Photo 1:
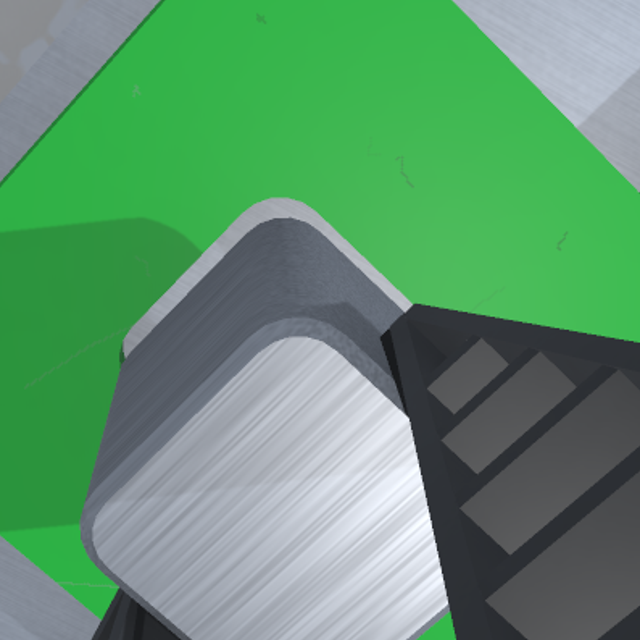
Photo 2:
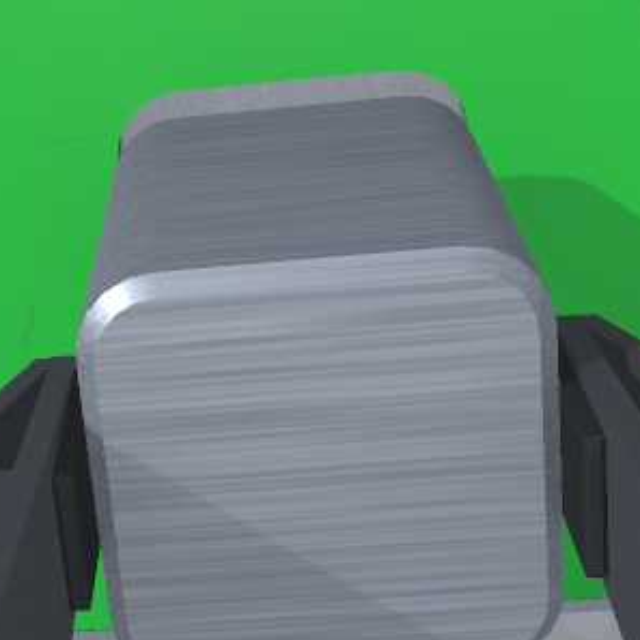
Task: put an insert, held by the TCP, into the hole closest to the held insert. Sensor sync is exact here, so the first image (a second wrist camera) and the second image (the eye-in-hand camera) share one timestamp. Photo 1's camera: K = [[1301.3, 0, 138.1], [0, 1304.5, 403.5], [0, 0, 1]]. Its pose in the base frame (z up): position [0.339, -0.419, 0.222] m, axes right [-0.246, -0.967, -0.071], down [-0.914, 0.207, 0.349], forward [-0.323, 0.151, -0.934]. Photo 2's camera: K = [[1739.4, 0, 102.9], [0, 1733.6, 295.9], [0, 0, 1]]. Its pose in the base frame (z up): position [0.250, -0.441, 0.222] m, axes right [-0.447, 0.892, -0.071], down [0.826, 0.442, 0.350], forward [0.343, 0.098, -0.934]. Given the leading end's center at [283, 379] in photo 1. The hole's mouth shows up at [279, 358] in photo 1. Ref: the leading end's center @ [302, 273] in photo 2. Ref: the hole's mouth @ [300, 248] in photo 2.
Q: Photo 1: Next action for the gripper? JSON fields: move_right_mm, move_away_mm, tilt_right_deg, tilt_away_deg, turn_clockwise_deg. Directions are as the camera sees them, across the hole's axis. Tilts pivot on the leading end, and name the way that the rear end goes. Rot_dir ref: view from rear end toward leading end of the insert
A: {"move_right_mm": -0.2, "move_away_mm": -0.1, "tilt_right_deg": 0, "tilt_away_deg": 0, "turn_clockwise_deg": 0}

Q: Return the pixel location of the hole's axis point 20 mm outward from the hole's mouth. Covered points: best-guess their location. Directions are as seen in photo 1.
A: [285, 420]

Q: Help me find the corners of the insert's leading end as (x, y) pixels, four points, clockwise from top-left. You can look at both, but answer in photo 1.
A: [282, 209], [457, 376], [284, 534], [113, 382]

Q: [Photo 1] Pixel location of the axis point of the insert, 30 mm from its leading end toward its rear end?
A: [294, 490]

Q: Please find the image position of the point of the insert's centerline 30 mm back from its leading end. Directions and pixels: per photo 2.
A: [318, 425]

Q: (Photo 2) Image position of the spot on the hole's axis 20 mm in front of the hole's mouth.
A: [309, 332]

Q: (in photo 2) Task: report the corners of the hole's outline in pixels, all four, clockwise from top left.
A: [109, 98], [466, 63], [481, 391], [147, 417]

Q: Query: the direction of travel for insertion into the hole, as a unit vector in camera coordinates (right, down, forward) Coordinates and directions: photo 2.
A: [0.07, -0.35, 0.93]

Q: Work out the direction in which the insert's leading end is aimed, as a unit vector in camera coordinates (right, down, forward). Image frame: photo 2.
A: [0.07, -0.35, 0.93]

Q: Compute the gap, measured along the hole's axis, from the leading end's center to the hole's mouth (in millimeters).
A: 7.1 mm

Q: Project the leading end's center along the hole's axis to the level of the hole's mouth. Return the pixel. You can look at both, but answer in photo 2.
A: [299, 245]

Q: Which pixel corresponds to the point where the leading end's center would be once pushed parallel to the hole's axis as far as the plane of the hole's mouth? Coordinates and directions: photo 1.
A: [281, 358]

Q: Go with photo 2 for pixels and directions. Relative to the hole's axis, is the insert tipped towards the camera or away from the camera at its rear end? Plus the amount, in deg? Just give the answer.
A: 0°
